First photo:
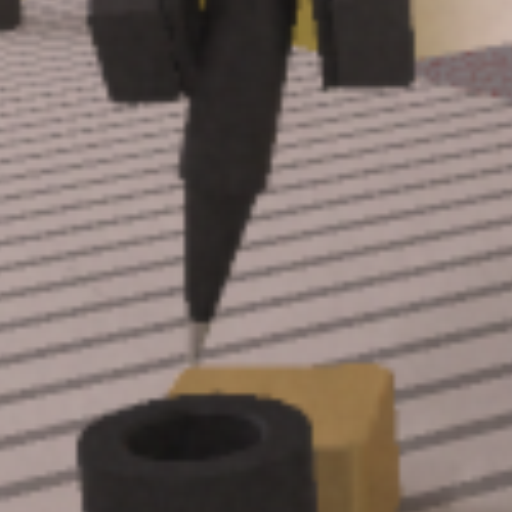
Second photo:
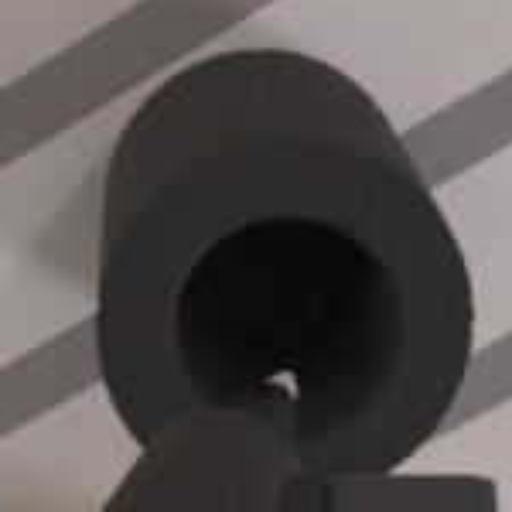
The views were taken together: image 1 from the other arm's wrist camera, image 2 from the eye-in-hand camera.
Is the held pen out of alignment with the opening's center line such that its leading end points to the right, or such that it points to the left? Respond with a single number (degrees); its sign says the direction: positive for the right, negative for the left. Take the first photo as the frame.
-14
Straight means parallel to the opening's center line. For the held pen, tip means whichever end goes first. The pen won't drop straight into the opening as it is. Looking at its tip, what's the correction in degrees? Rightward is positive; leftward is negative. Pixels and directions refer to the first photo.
+14°
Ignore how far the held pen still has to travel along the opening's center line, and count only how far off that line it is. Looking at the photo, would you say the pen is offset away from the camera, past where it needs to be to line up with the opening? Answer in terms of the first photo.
Yes
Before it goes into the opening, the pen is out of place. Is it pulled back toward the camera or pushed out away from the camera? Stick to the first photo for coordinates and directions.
Pushed out
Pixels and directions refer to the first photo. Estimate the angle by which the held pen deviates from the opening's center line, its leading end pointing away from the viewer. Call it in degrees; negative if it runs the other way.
+2
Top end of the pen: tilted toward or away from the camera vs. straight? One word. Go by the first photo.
toward
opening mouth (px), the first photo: (193, 433)
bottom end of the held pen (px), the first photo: (191, 363)
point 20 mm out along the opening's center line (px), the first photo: (179, 270)
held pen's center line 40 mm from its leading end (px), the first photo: (246, 33)
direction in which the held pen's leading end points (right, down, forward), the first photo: [-0.15, 0.96, 0.23]
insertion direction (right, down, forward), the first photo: [0.09, 0.98, 0.20]
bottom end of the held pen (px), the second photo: (286, 378)
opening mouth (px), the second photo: (284, 331)
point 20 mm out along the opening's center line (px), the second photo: (305, 421)
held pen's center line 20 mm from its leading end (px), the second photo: (229, 477)
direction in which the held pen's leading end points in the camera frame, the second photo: [0.24, -0.45, 0.86]
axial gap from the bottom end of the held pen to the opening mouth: 0.008 m
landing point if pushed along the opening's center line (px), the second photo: (279, 343)
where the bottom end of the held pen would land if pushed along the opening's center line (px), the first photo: (197, 430)
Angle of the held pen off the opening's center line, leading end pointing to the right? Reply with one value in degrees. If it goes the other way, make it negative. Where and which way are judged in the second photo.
+13
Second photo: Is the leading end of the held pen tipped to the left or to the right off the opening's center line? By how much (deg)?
right, 13°
